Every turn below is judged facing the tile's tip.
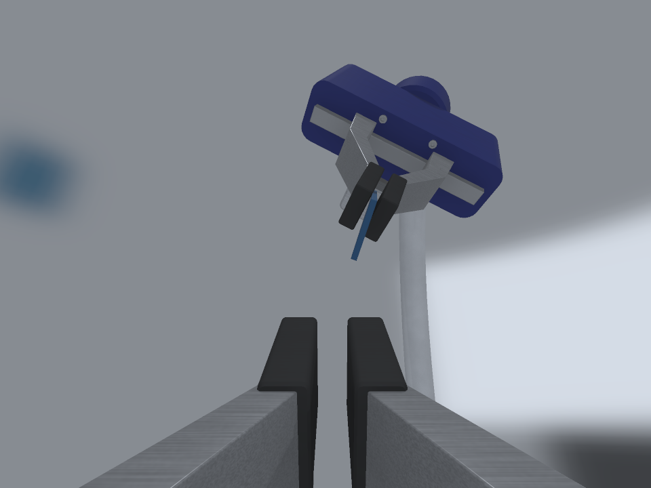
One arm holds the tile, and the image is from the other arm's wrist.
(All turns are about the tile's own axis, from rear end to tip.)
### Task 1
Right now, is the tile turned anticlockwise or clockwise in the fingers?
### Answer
anticlockwise
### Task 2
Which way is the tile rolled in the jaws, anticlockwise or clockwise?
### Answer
anticlockwise
